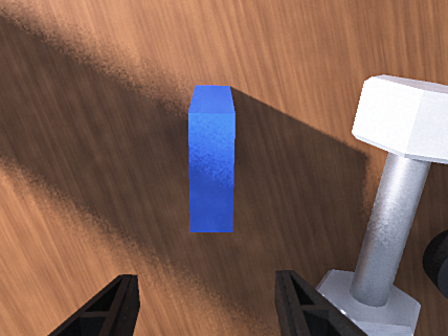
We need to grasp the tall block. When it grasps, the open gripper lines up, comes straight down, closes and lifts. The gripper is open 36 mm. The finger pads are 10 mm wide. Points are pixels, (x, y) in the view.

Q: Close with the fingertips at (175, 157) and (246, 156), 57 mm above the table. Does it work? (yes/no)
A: yes
